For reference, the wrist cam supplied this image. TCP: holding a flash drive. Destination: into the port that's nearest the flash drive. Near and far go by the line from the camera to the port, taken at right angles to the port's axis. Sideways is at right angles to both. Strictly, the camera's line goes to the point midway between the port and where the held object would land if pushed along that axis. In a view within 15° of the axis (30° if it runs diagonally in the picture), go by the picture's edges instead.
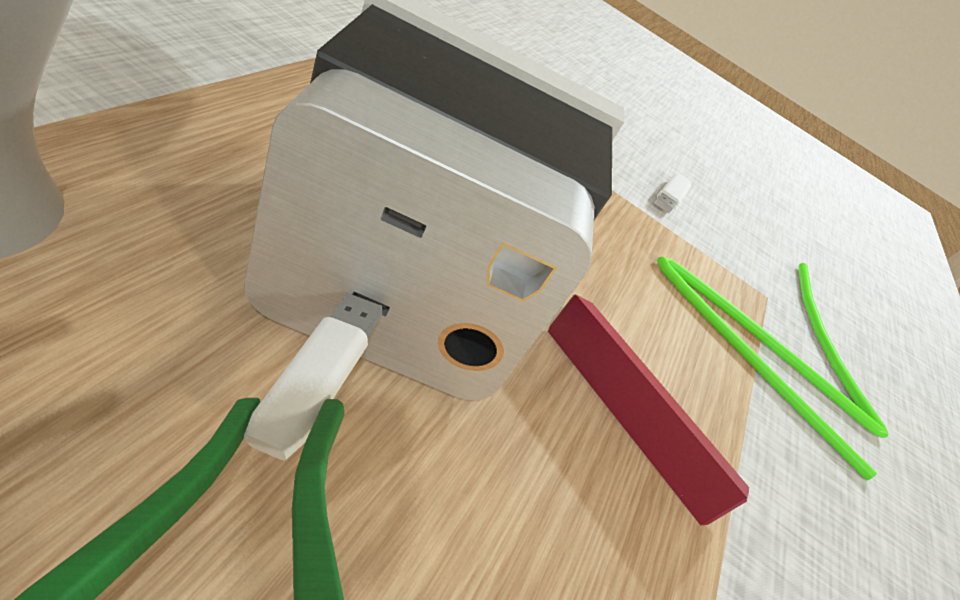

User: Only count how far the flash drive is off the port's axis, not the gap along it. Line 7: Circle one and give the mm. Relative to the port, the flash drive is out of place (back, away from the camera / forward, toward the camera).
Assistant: Forward, toward the camera, 0.7 mm
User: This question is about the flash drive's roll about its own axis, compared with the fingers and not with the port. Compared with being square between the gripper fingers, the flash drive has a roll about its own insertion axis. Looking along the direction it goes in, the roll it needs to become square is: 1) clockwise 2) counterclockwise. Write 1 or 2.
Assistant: 2
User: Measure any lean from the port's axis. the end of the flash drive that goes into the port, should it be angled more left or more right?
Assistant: left
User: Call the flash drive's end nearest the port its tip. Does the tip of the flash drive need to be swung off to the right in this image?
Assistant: No.
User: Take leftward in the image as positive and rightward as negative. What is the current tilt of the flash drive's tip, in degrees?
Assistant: -7°
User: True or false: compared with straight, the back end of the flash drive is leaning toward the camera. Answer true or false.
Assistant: false
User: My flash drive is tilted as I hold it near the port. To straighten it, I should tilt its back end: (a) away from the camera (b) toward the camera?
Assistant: b
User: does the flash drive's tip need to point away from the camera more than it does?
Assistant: yes
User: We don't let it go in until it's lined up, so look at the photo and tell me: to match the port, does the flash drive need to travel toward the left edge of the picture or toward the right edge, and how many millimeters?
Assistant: Toward the right edge, 1.4 mm
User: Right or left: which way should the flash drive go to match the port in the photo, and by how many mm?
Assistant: Right, 1.4 mm
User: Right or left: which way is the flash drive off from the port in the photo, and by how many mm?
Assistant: Left, 1.4 mm
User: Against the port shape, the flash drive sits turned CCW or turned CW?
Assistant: CCW
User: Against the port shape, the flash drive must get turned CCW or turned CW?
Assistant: CW
